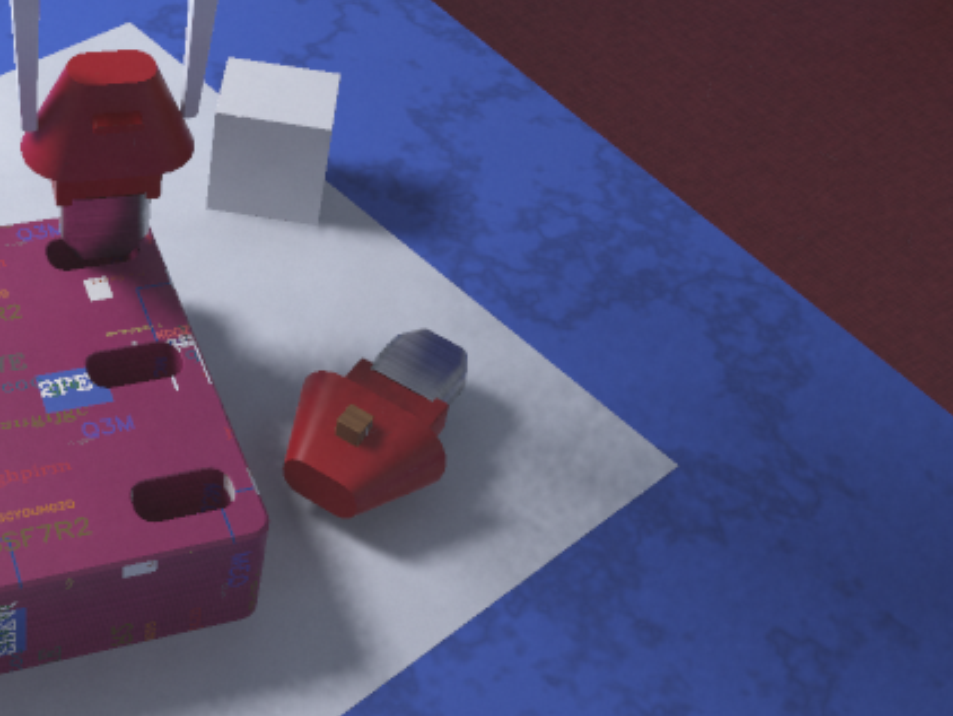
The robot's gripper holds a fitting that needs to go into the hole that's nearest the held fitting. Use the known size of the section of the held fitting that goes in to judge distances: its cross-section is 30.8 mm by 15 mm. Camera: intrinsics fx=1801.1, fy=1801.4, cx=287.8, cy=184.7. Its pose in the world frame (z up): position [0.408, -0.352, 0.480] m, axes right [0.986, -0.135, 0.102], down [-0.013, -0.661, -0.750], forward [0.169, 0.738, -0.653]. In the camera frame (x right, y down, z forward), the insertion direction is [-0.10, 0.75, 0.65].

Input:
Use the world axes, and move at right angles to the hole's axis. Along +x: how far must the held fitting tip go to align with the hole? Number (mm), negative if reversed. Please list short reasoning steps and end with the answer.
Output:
Move right ≈ -3.7 mm, along [1.00, -0.09, 0.00]
Move farther from the camera ≈ -1.1 mm, along [0.09, 1.00, 0.00]
x: -3.7 × 1.0 + -1.1 × 0.09 = -3.8 mm
Final answer: -3.8

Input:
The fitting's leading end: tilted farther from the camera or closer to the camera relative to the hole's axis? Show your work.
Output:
If it were straight, the fitting would be seen about 47° from end-on
It's seen about 44° from end-on
Its tail end leans 47 - 44 = 3° closer to the camera, so its leading end points farther from the camera
Final answer: Farther

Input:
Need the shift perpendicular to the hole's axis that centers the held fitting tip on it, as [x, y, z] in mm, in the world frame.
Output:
[-3.8, -0.7, 0.0]

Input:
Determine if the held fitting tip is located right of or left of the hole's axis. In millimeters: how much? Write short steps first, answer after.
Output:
Leading end at (103, 247), hole at (92, 249)
Gap along the axis ≈ 0.4 mm
Pushed straight in, it lands at (103, 247)
Its miss has a component of 10.6 px right
Scale that way ≈ 2.86 px/mm
Offset = 10.6 / 2.86 = 3.7 mm
Final answer: 3.7 mm right

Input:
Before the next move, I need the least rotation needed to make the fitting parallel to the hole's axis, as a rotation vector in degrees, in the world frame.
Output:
[-2, 0, 0]

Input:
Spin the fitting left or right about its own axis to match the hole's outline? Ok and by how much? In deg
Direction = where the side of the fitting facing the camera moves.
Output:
5° right

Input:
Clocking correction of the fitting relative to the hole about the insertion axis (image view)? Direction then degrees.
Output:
CCW 5 deg

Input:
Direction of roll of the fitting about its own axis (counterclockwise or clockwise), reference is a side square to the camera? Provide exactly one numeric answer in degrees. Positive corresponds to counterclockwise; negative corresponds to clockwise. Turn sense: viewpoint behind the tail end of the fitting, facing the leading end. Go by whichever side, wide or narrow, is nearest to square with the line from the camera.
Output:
11

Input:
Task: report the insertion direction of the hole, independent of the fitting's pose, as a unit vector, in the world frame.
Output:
[0.00, 0.00, -1.00]

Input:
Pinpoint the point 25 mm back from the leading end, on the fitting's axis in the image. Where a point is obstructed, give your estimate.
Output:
(105, 196)

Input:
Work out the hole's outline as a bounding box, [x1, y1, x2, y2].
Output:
[46, 230, 138, 269]

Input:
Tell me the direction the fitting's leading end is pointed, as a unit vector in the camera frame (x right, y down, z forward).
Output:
[-0.10, 0.72, 0.68]

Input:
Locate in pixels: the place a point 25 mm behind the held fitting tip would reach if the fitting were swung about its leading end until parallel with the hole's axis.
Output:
(105, 194)
